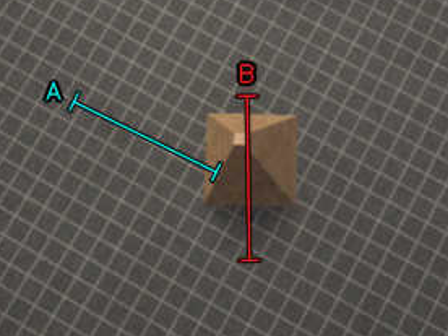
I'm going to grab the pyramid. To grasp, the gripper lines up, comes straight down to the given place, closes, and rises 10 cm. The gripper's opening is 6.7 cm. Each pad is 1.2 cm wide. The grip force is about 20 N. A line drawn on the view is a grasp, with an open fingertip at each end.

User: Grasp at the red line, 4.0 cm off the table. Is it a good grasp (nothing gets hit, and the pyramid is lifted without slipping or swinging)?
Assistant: Yes
